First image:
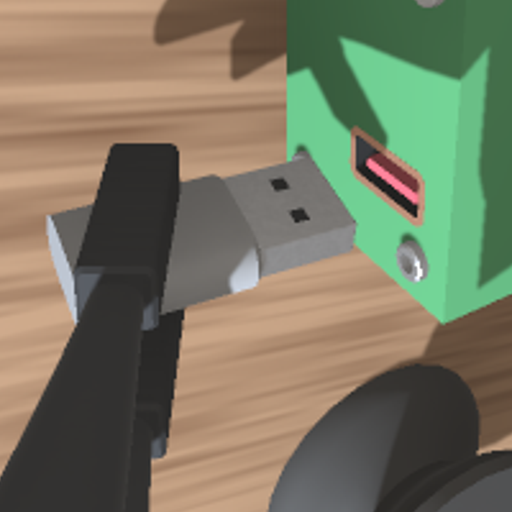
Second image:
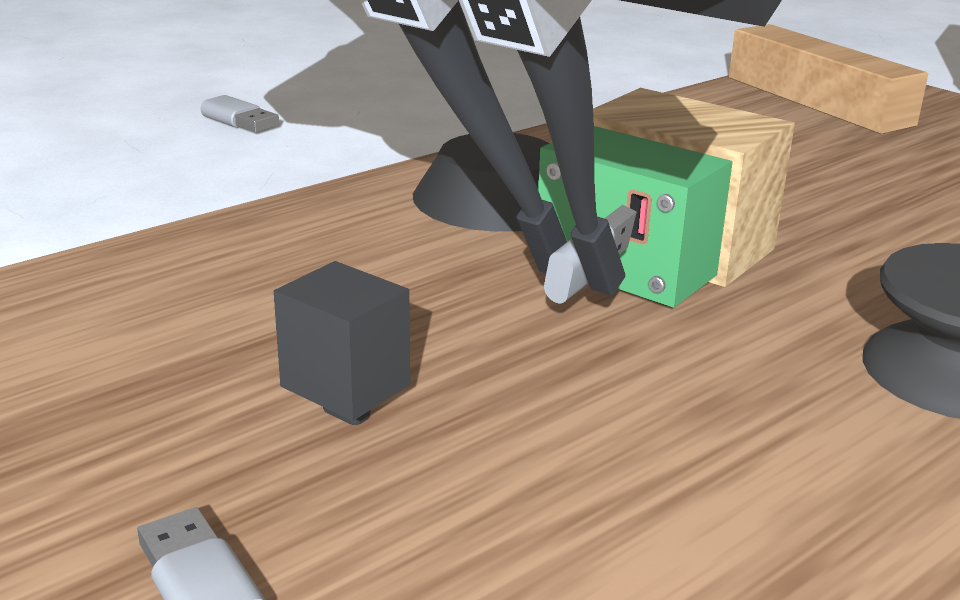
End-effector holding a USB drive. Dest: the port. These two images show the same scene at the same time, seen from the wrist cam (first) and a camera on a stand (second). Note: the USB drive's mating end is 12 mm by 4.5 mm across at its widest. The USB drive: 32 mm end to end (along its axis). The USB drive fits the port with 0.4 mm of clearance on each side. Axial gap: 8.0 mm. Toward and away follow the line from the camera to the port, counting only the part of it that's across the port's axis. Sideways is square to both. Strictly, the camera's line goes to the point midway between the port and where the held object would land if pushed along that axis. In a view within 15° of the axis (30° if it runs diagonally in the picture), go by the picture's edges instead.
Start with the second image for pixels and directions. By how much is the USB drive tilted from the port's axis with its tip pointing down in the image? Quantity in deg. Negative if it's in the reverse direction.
-4
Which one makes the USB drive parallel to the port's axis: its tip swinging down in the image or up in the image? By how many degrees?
Down, 4°
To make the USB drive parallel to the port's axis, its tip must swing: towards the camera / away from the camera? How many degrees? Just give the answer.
Away, 4°
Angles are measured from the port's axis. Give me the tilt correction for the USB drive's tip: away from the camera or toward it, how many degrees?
Away from the camera, 4°
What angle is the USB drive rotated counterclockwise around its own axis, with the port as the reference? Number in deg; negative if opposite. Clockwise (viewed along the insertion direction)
-11
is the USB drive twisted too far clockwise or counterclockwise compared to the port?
clockwise
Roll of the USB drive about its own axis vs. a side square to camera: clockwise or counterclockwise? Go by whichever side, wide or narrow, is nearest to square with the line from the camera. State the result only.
Counterclockwise
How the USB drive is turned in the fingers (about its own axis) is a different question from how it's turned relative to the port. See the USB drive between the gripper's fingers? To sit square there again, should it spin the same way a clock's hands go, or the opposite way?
It should spin the opposite way to a clock's hands, by 11°.
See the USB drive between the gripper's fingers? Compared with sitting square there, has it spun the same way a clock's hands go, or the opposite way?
It has spun the same way as a clock's hands, by 11°.
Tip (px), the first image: x=331, y=202
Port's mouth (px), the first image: x=385, y=175
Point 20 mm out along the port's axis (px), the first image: x=240, y=225
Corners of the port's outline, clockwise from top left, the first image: x=356, y=133, x=419, y=181, x=417, y=220, x=355, y=169
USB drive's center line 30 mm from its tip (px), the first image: x=79, y=270
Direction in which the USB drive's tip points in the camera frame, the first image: [0.91, -0.16, 0.39]
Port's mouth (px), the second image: x=637, y=217
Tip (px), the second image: x=625, y=226
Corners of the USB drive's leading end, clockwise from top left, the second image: x=622, y=203, x=637, y=211, x=628, y=248, x=613, y=240
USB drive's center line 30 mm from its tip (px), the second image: x=561, y=275
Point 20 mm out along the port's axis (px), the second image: x=598, y=240
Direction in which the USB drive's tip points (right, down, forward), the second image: [0.61, -0.45, 0.65]
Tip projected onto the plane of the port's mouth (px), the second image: x=640, y=216
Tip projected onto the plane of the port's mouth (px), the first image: x=387, y=182
